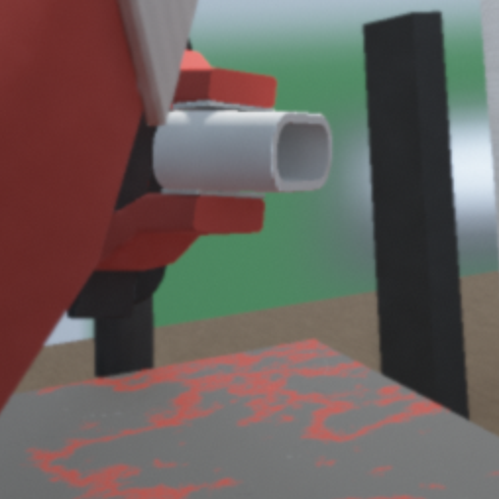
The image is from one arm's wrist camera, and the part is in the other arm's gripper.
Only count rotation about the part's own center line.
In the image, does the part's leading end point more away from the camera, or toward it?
toward

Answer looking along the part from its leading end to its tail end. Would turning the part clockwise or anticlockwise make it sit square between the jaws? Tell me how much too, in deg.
4 degrees clockwise
